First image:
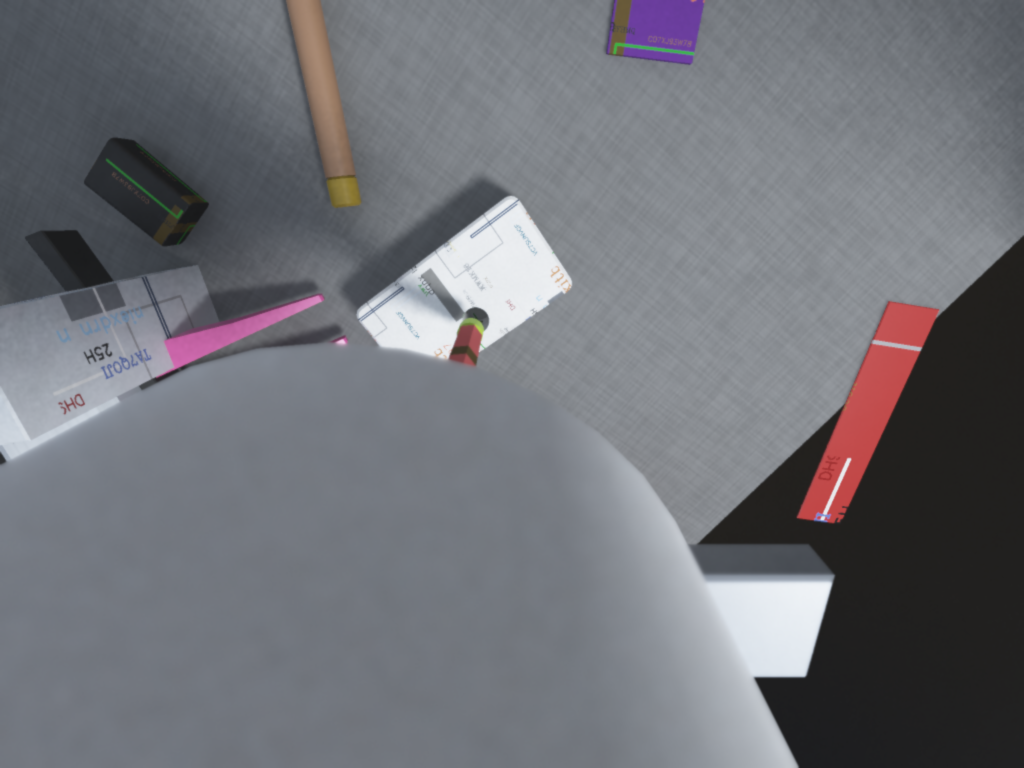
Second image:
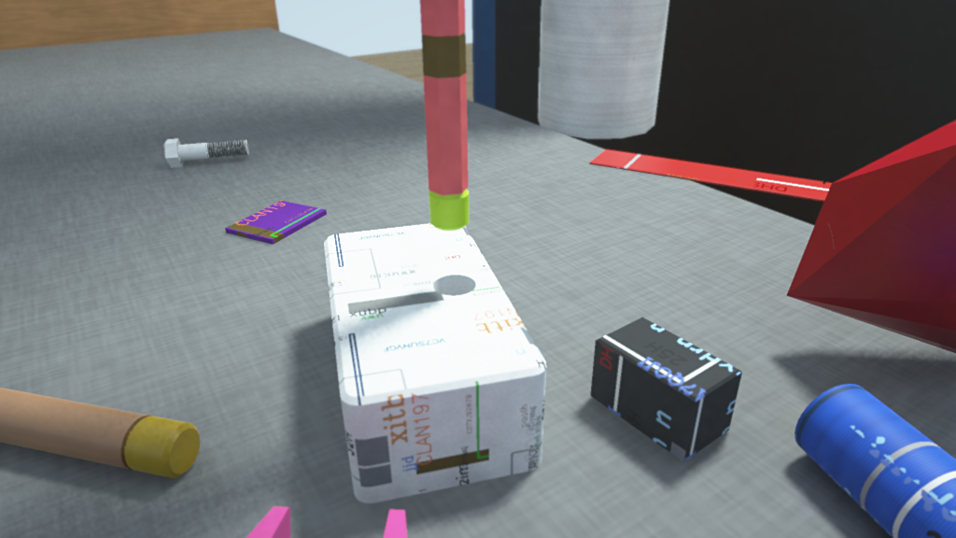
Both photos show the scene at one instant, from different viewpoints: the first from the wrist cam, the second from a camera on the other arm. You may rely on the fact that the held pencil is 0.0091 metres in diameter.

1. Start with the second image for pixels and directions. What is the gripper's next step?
Shift the held pencil 0.7 mm right. Then push it straight in.
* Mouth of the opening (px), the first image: (475, 320)
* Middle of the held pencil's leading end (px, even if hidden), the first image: (471, 329)
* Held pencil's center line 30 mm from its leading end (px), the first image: (463, 354)
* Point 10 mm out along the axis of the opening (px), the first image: (474, 326)
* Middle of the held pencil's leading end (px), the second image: (449, 224)
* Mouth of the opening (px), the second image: (454, 284)
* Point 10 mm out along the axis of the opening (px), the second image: (453, 248)
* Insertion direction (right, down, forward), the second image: [0.01, 0.88, 0.47]
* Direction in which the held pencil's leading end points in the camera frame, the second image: [0.01, 0.88, 0.47]
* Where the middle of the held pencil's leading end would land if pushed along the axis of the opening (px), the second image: (451, 285)
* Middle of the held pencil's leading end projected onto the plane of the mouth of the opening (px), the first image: (474, 319)
